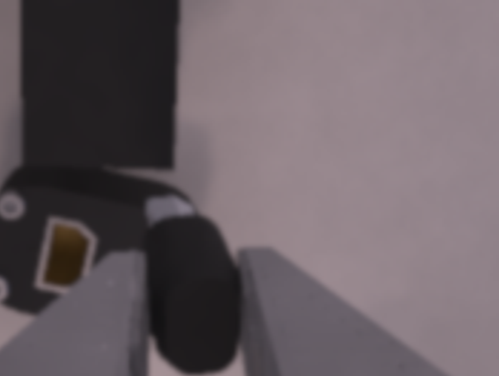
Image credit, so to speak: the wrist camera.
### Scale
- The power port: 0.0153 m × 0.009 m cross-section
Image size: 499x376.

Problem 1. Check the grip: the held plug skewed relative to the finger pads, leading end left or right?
Left
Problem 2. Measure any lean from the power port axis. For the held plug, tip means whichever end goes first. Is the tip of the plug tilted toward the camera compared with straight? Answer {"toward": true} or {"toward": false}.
{"toward": false}
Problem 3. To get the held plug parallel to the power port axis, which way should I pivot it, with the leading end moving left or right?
Right
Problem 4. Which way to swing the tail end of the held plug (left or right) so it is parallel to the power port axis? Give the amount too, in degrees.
Left, 8 deg
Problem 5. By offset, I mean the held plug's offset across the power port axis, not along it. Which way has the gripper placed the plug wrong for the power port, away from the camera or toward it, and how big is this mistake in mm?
Toward the camera, 21.2 mm.
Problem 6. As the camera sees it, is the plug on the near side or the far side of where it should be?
the near side
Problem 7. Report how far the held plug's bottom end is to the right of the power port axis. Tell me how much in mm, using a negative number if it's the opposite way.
20.4
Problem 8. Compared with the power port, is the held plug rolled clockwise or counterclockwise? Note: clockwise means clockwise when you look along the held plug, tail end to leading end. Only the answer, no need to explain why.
Counterclockwise
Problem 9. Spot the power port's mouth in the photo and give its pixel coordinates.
(66, 257)
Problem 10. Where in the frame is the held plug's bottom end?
(171, 232)
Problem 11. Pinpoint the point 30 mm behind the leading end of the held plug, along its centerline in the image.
(197, 312)
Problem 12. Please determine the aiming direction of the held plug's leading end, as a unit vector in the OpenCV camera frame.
[-0.12, -0.22, 0.97]
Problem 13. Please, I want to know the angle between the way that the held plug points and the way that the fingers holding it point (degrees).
8 deg
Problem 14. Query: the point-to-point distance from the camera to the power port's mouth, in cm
19.6 cm
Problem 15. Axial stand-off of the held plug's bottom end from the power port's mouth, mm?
25.6 mm
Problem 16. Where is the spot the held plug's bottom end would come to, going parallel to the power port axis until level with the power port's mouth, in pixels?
(171, 183)
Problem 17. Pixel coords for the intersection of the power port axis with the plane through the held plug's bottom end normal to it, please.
(50, 316)
